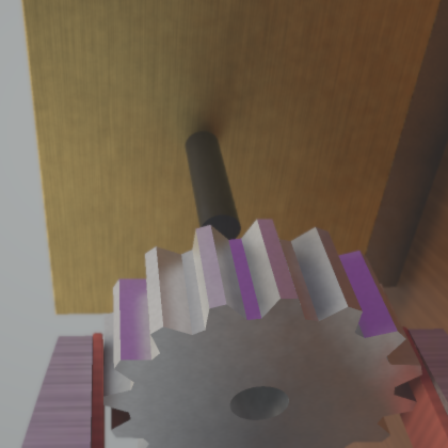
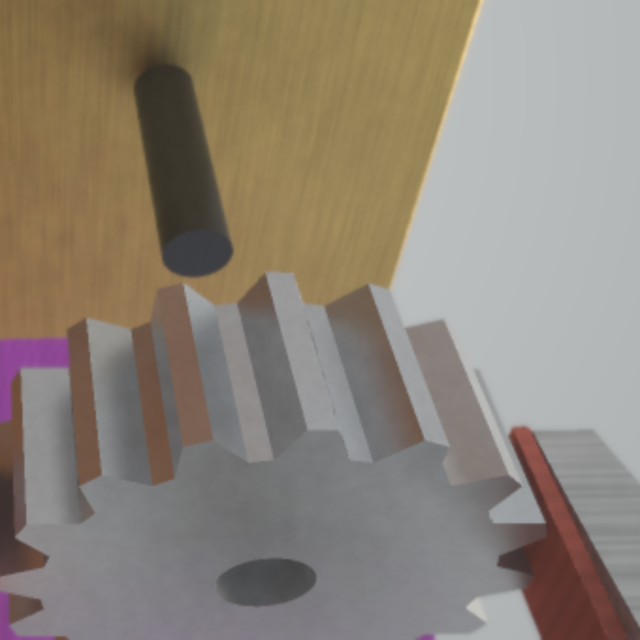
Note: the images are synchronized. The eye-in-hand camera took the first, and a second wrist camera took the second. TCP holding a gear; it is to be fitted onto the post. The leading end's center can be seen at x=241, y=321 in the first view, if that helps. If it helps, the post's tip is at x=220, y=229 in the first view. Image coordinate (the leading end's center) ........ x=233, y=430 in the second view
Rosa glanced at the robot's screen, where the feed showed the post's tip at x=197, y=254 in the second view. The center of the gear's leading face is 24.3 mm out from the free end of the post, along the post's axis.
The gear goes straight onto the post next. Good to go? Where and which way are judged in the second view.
Yes. It's lined up and straight, so slide it straight on.
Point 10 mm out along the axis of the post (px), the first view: x=228, y=264
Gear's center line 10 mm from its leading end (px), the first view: x=252, y=370
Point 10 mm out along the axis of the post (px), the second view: x=211, y=320
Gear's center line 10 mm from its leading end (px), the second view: x=252, y=521
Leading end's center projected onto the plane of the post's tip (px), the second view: x=197, y=254
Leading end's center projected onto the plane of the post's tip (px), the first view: x=220, y=229
